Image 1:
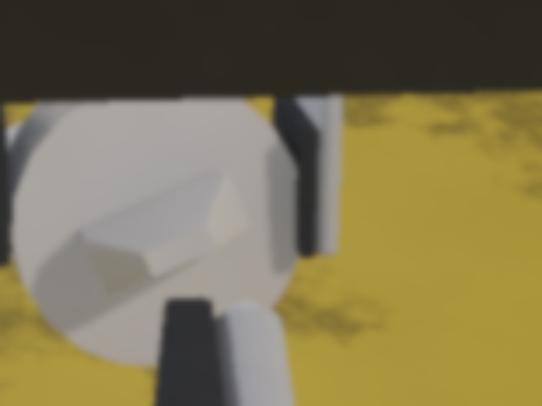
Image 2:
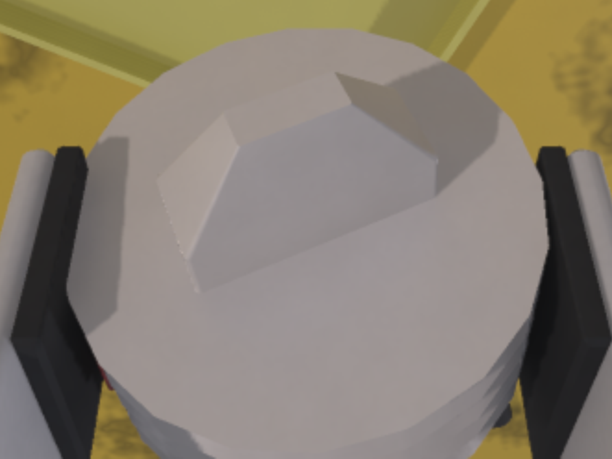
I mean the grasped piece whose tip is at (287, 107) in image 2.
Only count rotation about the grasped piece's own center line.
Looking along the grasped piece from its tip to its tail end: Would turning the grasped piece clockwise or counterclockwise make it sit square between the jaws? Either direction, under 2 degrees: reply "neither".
clockwise
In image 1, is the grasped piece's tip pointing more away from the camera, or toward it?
toward
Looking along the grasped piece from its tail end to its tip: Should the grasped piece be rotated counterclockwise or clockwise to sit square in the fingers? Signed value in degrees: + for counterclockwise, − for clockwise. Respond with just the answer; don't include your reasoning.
22
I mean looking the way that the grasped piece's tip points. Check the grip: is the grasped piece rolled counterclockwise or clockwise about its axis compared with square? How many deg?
clockwise, 22 degrees
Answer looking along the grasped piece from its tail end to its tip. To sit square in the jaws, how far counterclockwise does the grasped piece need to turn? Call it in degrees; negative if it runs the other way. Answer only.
22
